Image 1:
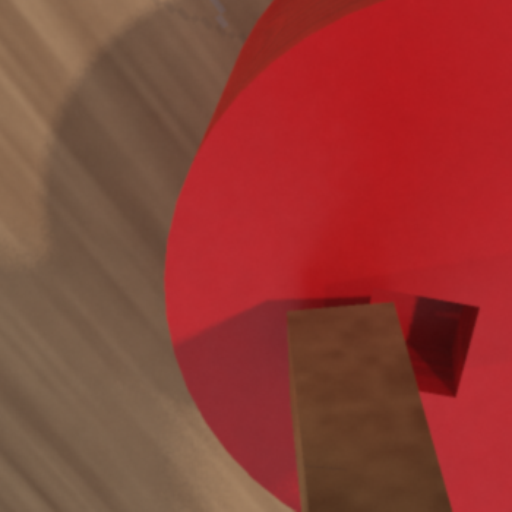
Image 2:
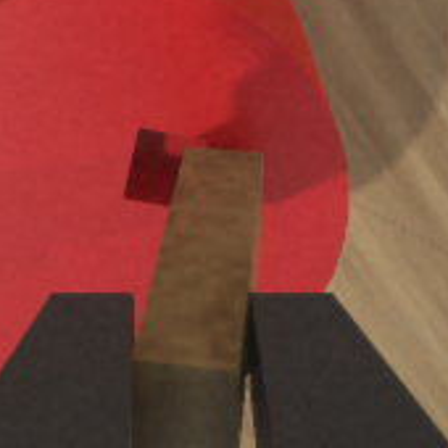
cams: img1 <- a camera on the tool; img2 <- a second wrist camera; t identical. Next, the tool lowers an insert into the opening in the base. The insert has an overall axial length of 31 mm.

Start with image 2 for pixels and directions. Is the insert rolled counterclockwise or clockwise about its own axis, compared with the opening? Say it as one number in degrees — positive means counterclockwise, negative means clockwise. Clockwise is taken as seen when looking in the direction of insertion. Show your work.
Across its leading end, its midline runs from [185, 182] to [262, 188]
Matched to the opening, that would run from [186, 175] to [261, 196]
So it's rolled about 12° counterclockwise
Answer: 12
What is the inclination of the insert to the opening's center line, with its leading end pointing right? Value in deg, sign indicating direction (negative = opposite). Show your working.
Leading end at [223, 185]
30 mm back along its center line: [185, 405]
If it were straight, that would be at [251, 418]
The difference has a component of 64.8 px left
At about 14.65 px/mm, that's 64.8 / 14.65 = 4.4 mm
Its back end leans asin(4.4 / 30) = 8° that way, so its leading end points right
Answer: 8
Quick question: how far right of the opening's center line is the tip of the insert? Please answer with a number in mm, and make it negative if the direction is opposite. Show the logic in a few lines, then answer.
Leading end at [223, 185], opening at [169, 170]
Gap along the axis ≈ 1.9 mm
Pushed straight in, it lands at [222, 175]
Its miss has a component of 52.9 px right
Scale that way ≈ 10.35 px/mm
Offset = 52.9 / 10.35 = 5.1 mm
Answer: 5.1
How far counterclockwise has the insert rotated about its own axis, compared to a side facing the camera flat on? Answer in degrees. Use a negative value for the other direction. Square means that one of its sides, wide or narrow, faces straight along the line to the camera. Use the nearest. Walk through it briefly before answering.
Across its leading end, its midline runs from [185, 182] to [262, 188]
Square to the camera, that would run from [186, 177] to [262, 193]
So it's rolled about 8° counterclockwise
Answer: 8
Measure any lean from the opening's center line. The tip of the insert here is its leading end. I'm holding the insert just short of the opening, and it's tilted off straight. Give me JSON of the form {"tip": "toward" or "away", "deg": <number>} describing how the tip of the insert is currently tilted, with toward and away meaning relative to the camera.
{"tip": "away", "deg": 2}
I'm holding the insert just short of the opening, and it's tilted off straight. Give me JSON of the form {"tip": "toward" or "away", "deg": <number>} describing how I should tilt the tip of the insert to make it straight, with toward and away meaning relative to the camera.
{"tip": "toward", "deg": 2}
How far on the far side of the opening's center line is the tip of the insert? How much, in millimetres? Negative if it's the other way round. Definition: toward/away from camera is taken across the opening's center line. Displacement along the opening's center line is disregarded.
0.9
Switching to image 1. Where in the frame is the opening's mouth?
[415, 343]
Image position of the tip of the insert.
[341, 352]
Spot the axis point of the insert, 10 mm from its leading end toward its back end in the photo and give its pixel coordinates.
[358, 446]
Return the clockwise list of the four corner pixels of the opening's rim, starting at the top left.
[373, 287], [480, 307], [455, 397], [352, 379]
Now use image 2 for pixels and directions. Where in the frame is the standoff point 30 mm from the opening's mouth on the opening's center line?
[175, 392]
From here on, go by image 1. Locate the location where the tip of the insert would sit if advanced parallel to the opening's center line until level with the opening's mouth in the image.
[342, 337]
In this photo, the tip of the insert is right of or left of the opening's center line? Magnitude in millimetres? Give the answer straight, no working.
5.2 mm left
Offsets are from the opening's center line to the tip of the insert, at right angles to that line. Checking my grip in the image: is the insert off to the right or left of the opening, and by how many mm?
Left, 5.2 mm
